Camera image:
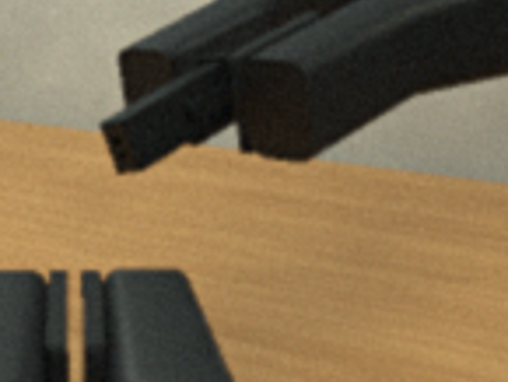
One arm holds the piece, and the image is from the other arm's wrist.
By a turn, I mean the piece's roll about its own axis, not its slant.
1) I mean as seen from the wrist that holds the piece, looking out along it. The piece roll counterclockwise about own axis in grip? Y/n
no
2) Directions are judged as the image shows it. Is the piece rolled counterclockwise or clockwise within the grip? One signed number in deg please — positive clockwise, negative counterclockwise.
-13.8
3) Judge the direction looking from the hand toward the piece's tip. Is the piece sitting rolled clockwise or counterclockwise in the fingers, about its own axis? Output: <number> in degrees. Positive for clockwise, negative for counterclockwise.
13.8
